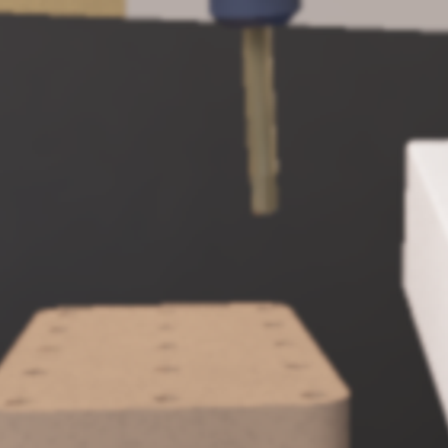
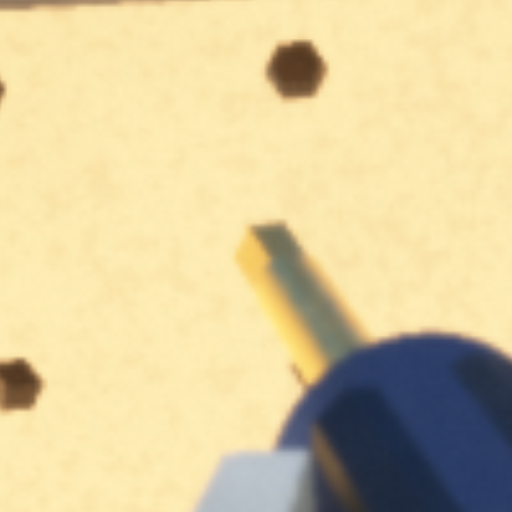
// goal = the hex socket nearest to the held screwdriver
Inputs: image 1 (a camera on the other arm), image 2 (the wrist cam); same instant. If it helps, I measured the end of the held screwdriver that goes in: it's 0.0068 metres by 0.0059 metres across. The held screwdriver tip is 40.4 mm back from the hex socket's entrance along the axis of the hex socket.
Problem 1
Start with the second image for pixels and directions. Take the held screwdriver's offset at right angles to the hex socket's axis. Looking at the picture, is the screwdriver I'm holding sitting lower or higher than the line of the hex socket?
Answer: lower
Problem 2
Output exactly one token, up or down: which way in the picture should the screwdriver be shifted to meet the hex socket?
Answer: up
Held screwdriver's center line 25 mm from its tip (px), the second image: (331, 347)
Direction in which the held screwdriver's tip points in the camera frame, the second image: [-0.31, -0.45, 0.84]
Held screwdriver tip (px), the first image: (265, 210)
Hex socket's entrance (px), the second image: (296, 70)
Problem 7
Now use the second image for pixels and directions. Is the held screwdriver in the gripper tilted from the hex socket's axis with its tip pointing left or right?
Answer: Left
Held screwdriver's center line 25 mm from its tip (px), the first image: (260, 115)
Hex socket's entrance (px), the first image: (297, 366)
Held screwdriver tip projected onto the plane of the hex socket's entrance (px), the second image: (262, 140)
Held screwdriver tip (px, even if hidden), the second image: (267, 251)
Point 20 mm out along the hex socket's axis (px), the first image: (296, 289)
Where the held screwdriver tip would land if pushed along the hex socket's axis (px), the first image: (267, 364)
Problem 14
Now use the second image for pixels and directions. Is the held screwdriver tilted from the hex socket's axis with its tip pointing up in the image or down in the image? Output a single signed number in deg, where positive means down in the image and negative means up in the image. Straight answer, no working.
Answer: -2
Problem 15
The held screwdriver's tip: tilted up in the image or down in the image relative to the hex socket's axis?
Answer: Up
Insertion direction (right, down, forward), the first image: [0.02, 1.00, 0.08]
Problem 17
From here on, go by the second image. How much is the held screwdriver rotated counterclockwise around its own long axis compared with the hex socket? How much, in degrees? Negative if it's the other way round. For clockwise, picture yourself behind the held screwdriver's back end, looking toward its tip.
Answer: 1
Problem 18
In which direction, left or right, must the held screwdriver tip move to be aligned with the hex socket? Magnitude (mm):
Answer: Right, 4.0 mm
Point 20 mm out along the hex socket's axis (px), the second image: (301, 116)
